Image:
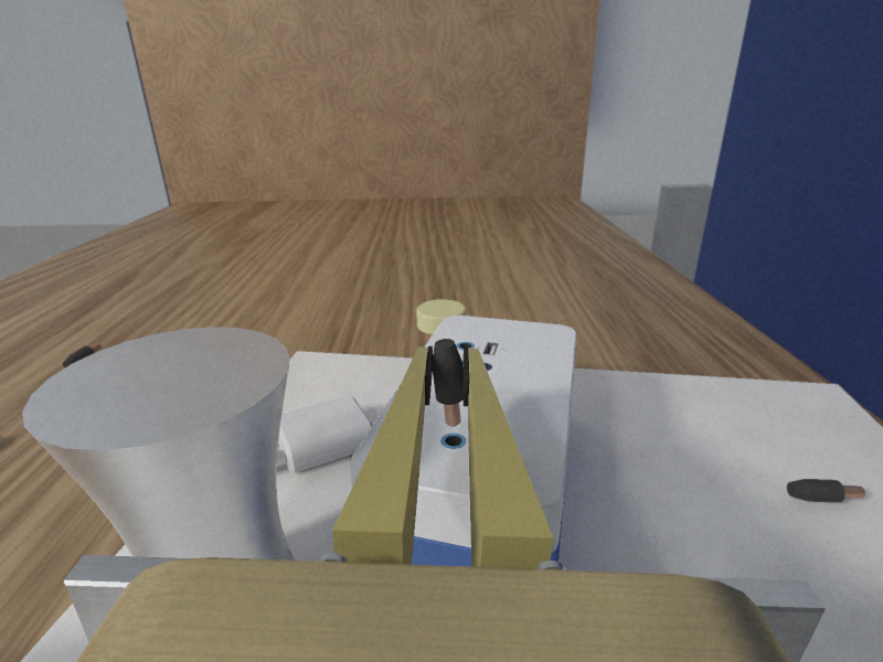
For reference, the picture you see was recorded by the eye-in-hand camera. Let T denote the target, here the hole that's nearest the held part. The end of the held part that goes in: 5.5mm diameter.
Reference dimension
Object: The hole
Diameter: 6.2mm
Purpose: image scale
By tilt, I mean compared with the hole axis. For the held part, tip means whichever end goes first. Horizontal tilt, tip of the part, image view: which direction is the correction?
Left
